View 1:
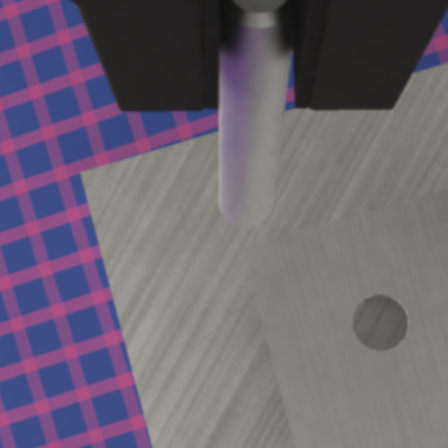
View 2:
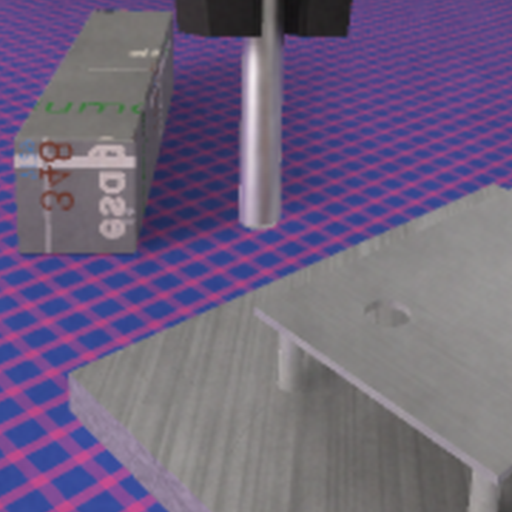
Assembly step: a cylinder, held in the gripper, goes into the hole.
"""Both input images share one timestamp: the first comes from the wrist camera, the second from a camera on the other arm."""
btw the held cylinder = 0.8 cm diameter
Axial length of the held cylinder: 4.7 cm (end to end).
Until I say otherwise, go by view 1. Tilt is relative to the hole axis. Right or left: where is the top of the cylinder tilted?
right
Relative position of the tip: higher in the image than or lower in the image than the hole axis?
higher
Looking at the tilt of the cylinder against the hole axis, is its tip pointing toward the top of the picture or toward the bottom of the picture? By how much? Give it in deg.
12.4° down
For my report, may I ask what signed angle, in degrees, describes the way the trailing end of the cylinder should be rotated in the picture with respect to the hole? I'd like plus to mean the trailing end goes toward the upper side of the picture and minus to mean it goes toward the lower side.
-12.4°
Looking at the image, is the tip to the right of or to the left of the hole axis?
left
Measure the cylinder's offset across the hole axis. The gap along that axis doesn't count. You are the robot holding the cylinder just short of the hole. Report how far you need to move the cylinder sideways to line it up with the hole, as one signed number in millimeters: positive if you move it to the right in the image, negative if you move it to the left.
+21.8 mm
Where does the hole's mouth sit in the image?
(380, 322)
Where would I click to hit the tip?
(245, 205)
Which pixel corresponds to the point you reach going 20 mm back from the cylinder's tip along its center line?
(249, 134)
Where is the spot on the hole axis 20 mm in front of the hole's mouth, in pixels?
(394, 306)
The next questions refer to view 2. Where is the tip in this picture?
(259, 224)
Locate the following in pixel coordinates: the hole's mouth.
(388, 312)
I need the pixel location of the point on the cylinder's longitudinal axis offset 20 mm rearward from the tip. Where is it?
(261, 124)
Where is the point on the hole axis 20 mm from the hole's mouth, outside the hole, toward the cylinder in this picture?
(395, 223)
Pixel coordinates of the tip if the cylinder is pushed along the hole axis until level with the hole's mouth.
(256, 297)
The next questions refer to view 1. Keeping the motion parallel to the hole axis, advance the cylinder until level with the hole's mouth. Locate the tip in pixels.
(251, 230)
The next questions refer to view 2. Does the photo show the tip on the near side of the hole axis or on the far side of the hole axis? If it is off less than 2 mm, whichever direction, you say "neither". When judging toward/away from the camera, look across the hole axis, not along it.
far side
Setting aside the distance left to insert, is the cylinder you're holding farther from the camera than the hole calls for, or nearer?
Farther
